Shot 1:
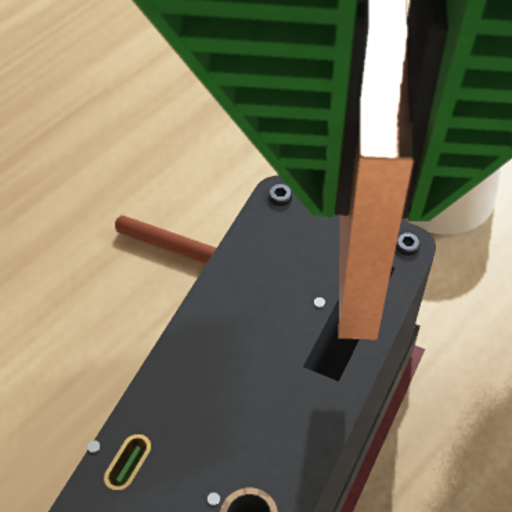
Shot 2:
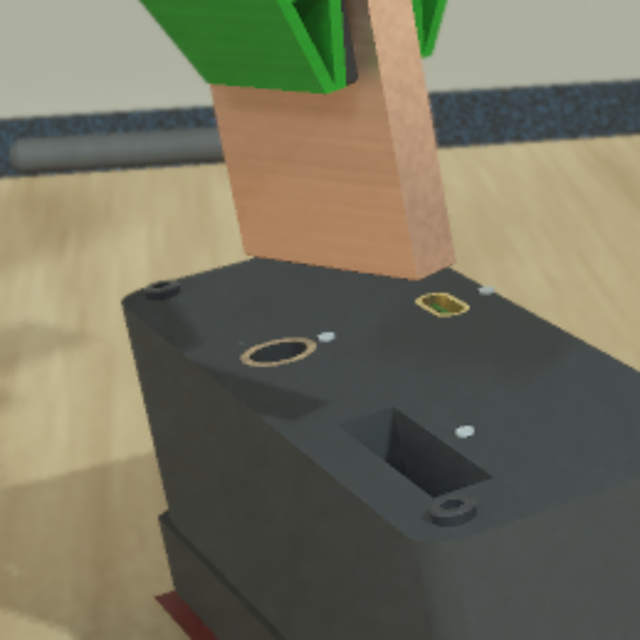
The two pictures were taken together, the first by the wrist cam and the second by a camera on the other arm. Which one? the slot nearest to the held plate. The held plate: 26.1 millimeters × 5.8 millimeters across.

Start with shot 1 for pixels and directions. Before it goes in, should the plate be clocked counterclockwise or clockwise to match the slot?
clockwise

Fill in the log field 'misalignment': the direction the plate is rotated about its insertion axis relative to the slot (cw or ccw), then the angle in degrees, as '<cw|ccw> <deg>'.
ccw 23

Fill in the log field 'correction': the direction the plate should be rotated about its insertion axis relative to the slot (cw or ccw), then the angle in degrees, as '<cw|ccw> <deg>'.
cw 23

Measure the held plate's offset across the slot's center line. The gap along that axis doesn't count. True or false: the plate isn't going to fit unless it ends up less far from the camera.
False

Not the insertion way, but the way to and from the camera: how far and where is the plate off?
5 mm too close to the camera
